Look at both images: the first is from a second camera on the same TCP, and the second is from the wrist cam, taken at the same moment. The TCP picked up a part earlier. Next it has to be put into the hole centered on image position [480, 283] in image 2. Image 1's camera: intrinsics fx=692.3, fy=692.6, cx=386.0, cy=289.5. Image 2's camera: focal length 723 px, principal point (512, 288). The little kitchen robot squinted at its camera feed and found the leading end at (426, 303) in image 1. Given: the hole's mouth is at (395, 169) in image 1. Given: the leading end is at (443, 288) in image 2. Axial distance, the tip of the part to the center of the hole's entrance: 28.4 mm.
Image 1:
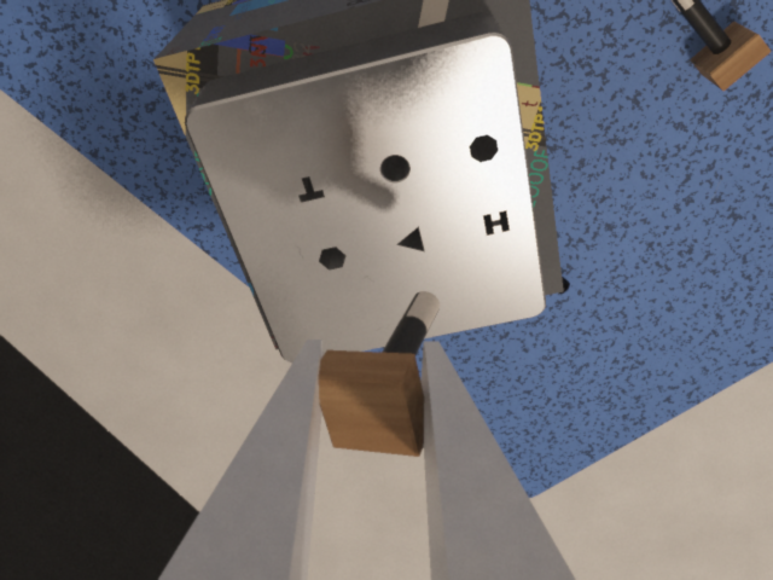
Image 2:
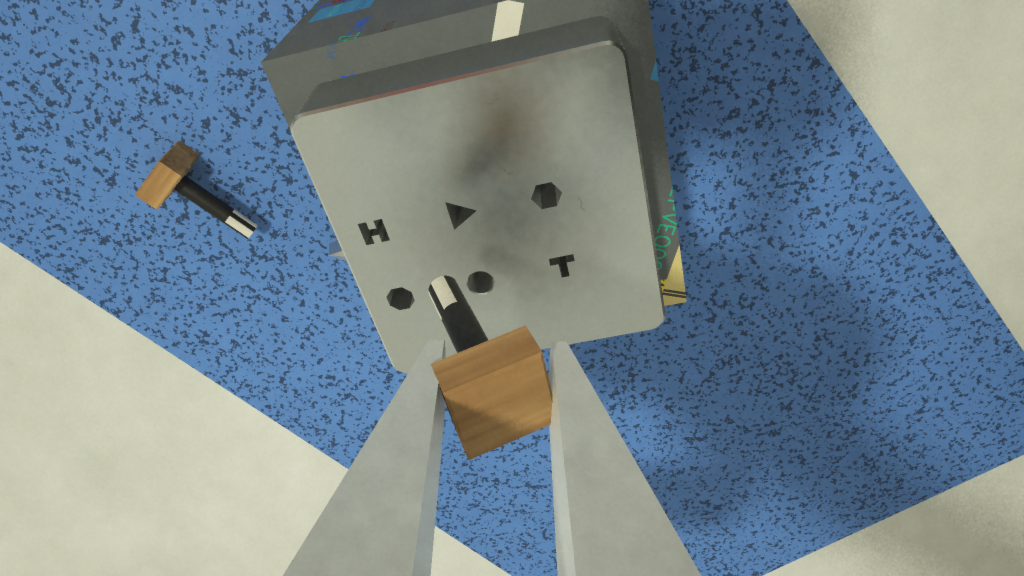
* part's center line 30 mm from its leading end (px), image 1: (376, 394)
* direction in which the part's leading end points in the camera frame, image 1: [0.34, -0.52, 0.78]
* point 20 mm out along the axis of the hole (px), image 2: (477, 333)
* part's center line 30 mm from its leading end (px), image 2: (492, 384)
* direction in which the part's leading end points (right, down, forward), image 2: [-0.35, -0.53, 0.77]
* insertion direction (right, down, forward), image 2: [0.01, -0.57, 0.82]
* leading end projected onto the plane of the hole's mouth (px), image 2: (453, 218)
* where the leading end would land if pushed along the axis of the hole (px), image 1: (418, 236)
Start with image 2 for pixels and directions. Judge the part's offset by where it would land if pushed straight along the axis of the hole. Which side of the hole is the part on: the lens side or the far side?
the lens side
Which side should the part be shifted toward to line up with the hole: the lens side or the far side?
the far side
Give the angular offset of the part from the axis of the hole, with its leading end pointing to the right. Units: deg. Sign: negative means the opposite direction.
-20
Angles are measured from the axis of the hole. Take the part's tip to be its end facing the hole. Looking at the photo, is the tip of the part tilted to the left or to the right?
To the left.
